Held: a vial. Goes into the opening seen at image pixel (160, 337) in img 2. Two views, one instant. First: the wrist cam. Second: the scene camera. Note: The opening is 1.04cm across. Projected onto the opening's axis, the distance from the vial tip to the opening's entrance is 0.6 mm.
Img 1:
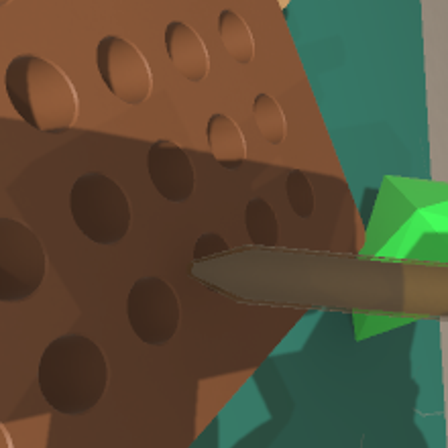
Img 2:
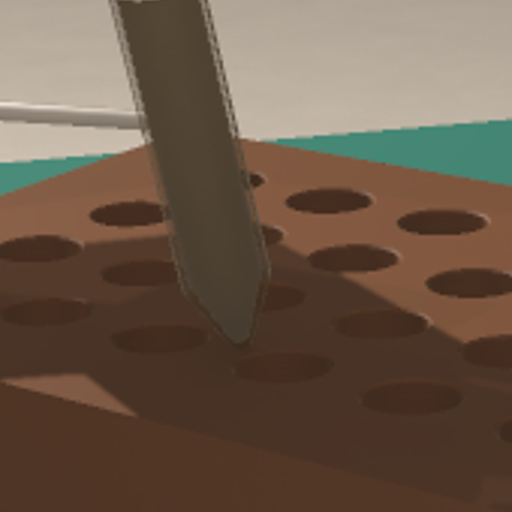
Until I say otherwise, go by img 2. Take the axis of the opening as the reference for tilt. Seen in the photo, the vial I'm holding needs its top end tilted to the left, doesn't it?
No
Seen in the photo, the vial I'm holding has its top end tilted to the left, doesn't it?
Yes
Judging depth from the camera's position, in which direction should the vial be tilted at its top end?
Away from the camera's position
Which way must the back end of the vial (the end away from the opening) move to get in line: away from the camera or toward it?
Away from the camera
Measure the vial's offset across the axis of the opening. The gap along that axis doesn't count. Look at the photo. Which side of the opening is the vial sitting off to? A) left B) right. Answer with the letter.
B
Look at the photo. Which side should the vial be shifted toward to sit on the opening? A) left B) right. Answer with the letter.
A
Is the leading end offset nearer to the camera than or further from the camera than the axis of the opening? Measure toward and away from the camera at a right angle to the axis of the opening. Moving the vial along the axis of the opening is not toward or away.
nearer
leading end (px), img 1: (189, 268)
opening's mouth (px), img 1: (155, 310)
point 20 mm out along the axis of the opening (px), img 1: (275, 287)
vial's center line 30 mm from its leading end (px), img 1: (376, 285)
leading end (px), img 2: (241, 342)
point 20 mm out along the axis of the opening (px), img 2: (150, 161)
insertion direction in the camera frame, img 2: [0.08, 0.97, 0.25]
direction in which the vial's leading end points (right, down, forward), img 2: [0.26, 0.81, 0.52]
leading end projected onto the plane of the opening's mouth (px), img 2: (241, 347)
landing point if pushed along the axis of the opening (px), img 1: (186, 269)
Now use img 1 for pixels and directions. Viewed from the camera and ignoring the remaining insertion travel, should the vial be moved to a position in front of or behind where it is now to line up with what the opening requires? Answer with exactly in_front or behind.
in_front
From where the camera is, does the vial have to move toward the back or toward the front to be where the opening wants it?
front
